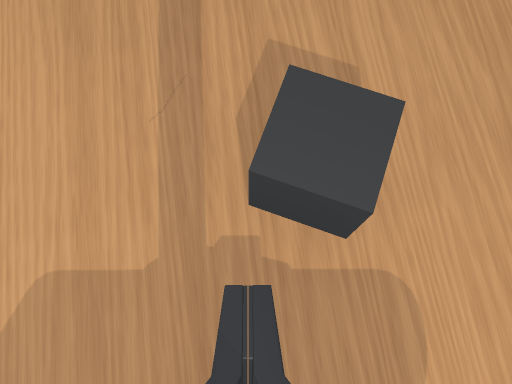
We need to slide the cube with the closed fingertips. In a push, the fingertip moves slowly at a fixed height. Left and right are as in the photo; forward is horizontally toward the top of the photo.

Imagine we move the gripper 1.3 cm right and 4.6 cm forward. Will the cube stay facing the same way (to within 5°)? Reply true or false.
false

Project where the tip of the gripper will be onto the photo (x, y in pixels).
(287, 163)

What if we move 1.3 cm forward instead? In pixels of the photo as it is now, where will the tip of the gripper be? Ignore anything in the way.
(248, 262)
